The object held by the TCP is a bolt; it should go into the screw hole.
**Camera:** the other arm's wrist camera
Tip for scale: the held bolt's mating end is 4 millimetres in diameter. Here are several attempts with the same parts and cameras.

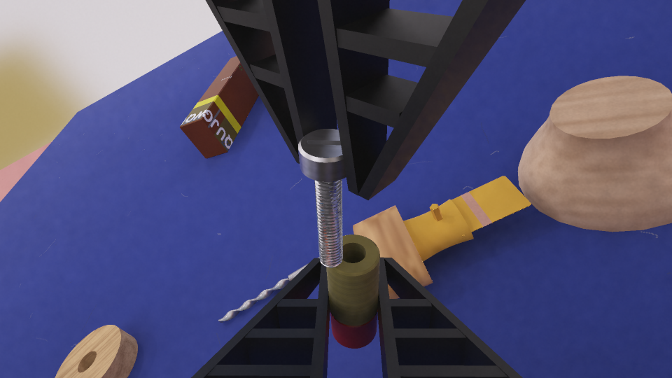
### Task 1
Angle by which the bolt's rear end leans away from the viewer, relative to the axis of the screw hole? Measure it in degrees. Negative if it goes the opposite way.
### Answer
-1.7

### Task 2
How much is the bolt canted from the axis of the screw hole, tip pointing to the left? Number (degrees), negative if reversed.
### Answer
1.4

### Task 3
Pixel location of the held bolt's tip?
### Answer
(331, 259)

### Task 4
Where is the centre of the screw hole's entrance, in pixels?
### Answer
(352, 252)

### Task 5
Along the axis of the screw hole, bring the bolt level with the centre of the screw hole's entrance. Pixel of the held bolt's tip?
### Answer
(331, 259)

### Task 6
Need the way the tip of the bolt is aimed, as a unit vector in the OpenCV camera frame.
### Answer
[0.01, 0.76, 0.65]

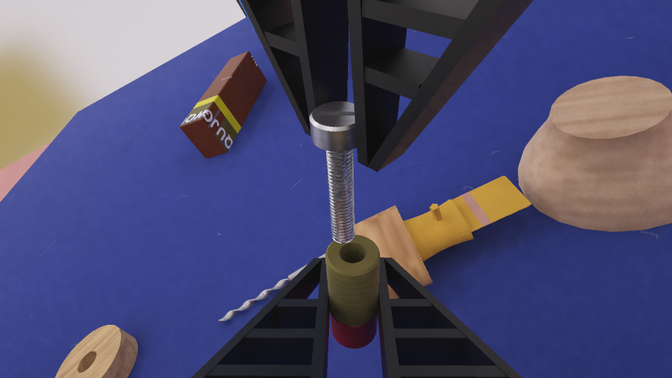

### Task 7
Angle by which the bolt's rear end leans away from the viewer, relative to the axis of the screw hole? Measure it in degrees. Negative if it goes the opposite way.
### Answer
-1.1

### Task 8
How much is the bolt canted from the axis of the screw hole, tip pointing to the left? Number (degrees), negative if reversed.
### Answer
-0.2

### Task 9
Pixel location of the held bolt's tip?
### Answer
(343, 236)

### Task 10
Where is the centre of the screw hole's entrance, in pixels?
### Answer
(352, 252)

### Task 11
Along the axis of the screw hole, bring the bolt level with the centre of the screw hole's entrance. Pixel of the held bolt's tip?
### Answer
(343, 246)

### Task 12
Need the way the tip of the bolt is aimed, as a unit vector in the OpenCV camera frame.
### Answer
[0.04, 0.76, 0.65]

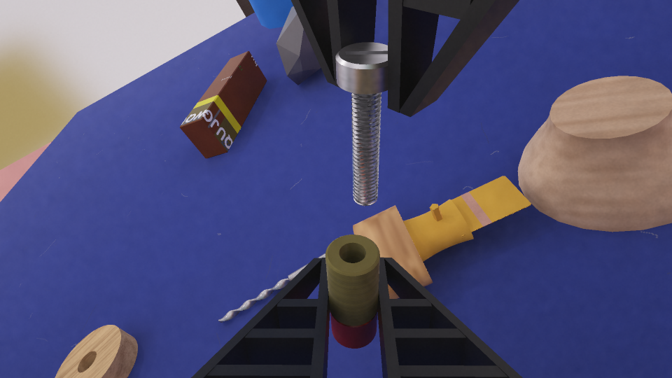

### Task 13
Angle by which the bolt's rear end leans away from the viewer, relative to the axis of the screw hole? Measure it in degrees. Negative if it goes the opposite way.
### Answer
-1.9

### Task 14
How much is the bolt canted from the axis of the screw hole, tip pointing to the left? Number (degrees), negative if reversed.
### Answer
0.0

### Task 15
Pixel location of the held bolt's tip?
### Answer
(365, 198)

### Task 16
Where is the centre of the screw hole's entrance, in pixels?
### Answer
(352, 252)

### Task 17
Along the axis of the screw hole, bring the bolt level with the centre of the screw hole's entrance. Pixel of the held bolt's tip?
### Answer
(364, 243)

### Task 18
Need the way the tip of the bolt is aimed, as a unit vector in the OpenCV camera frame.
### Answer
[0.04, 0.75, 0.66]

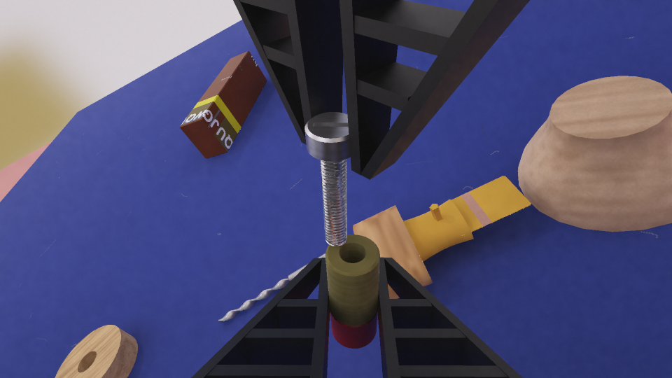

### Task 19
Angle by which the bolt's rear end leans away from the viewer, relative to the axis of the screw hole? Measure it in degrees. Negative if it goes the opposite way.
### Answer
-2.3

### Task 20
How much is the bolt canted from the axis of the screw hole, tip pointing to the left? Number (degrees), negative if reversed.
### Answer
0.8

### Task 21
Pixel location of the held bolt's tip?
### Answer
(336, 238)

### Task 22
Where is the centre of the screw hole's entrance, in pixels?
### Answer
(352, 252)

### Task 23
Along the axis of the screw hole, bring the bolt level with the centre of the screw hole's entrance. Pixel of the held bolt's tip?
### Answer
(336, 240)

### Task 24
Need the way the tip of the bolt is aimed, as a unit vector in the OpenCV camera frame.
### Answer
[0.03, 0.75, 0.66]

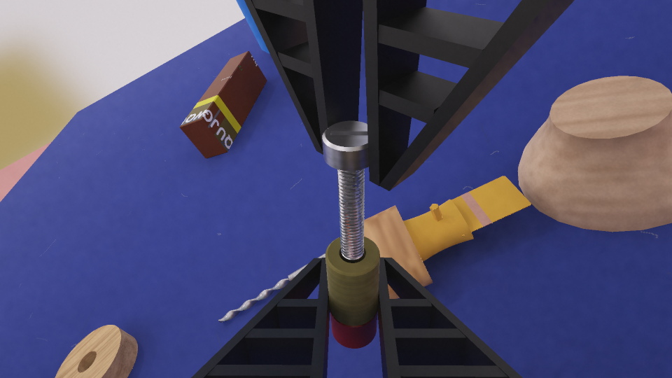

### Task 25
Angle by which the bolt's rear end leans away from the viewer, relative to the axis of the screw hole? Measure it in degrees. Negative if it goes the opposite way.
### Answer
0.0

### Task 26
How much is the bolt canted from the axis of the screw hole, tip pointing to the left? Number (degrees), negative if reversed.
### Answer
0.0

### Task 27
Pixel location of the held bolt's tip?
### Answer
(352, 252)

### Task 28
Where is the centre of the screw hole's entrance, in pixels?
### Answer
(352, 252)

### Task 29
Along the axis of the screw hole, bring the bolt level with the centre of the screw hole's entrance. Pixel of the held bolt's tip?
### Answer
(352, 252)

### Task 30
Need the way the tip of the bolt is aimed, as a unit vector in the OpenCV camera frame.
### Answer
[0.04, 0.77, 0.63]

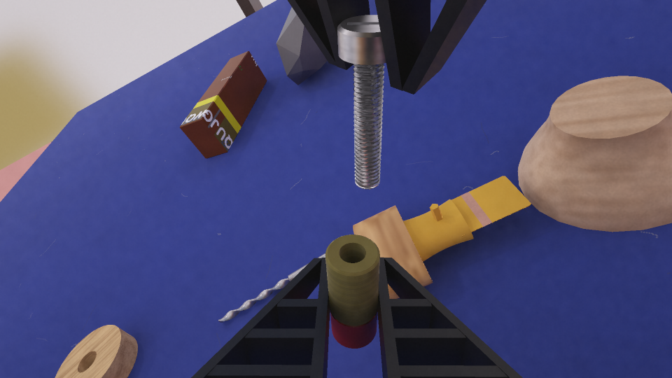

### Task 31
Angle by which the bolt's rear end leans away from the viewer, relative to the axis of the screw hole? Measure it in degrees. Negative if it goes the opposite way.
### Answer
0.0

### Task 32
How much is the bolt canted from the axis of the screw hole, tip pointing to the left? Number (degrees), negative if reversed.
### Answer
0.0

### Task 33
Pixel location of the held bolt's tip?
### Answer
(367, 182)

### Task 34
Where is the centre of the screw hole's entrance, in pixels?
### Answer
(352, 252)

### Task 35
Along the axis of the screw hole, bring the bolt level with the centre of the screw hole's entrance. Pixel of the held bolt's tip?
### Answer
(366, 242)

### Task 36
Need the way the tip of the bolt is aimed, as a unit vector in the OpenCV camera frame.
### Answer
[0.04, 0.77, 0.63]

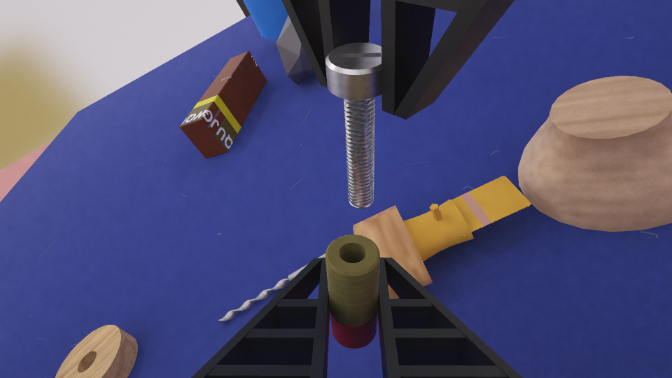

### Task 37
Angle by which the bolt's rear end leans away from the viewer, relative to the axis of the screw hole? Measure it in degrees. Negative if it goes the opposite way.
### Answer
-5.1

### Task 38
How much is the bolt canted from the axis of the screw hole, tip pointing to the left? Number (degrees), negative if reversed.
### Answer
-0.9

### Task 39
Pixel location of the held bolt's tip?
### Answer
(361, 200)

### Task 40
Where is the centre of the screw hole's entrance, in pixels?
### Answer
(352, 252)

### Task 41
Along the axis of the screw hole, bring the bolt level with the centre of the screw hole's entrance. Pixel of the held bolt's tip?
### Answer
(361, 249)

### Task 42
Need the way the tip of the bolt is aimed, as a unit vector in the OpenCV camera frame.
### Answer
[0.06, 0.72, 0.70]

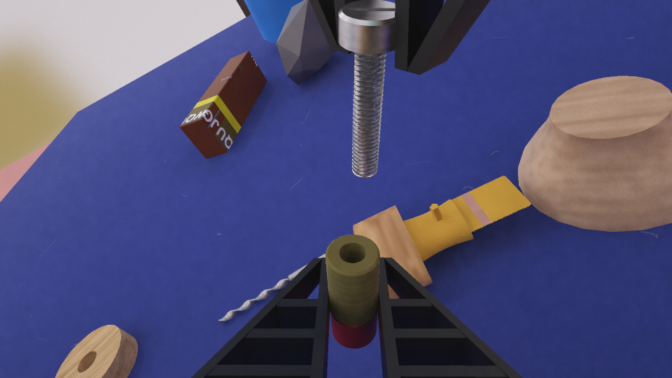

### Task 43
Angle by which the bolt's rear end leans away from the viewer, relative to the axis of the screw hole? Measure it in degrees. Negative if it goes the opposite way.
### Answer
-3.9

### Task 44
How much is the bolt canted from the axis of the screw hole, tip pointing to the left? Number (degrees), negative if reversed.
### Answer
1.6

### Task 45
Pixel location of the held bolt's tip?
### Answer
(364, 170)

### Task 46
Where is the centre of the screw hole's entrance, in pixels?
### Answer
(352, 252)

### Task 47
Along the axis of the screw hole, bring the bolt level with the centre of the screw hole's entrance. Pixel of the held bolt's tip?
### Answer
(364, 239)

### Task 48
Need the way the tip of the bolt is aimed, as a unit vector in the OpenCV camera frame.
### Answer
[0.02, 0.73, 0.68]
